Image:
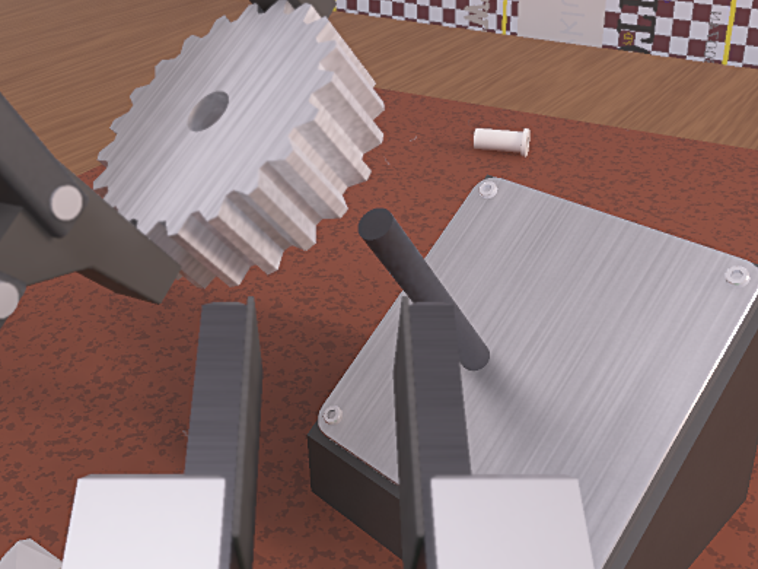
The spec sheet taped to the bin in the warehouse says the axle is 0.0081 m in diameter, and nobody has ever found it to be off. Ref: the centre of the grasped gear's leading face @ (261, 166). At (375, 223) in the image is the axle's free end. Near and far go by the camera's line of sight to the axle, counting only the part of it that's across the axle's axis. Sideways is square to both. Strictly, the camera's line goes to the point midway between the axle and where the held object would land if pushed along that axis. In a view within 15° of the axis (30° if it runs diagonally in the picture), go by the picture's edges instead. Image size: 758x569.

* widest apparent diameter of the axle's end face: 38 px
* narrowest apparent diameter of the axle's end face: 28 px
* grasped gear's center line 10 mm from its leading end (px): (227, 131)
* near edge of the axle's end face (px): (384, 234)
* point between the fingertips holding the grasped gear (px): (231, 139)
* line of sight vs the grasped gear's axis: 54.3°
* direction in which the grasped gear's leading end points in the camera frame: [0.52, 0.56, 0.65]
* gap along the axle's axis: 0.0371 m
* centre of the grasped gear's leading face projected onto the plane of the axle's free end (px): (352, 272)

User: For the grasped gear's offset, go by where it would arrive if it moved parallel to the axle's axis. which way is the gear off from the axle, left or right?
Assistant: left

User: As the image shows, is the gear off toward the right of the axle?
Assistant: No

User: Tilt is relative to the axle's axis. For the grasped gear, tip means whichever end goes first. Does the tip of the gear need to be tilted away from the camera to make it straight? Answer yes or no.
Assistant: yes

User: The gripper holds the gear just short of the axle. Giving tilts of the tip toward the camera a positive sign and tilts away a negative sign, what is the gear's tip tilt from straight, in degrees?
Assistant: +3.7°

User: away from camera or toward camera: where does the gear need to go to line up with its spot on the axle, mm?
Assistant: away from camera, 6.7 mm

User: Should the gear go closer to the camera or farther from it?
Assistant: Farther

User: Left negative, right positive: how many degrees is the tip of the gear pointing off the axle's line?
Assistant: 3.5°

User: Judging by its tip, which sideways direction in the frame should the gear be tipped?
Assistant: Left
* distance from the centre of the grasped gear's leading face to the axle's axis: 0.0121 m
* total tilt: 5.1°
